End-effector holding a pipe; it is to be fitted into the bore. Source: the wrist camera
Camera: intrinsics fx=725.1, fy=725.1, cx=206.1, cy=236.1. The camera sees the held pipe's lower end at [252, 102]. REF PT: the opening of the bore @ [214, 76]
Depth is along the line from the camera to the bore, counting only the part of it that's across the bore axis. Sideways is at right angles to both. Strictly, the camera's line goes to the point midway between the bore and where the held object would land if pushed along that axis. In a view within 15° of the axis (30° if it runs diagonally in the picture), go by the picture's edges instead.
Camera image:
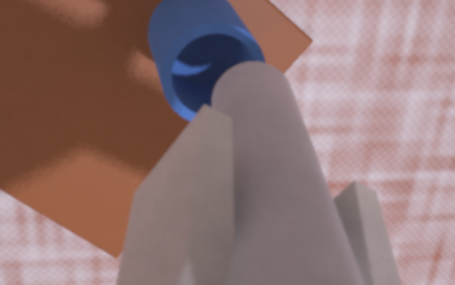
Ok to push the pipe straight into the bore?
Not yet. Swing the pipe's tail end 6 degrees right and 10 degrees to the far side, pivoting on its tip. Move the pipe 5 mm left and 4 mm to the near side. Then slide it straight in.
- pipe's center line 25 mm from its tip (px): [260, 143]
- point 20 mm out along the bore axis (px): [231, 112]
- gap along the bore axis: 13 mm
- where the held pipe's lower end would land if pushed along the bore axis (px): [240, 79]
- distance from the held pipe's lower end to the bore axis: 6 mm
